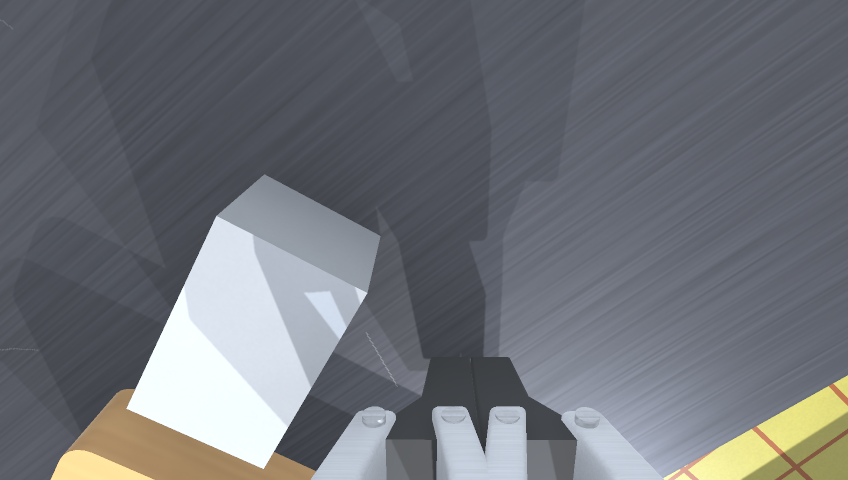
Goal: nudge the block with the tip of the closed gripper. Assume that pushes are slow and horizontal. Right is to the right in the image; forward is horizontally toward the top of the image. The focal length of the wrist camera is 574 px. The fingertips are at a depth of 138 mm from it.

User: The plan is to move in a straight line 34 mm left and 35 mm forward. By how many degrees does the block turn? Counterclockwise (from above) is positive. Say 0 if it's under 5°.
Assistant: 30

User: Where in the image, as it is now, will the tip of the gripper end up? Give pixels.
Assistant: (317, 260)

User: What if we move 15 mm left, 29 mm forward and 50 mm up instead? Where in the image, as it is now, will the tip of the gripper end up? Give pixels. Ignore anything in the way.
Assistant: (393, 434)

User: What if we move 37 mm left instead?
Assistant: (312, 395)

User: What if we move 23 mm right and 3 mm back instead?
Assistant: (565, 406)
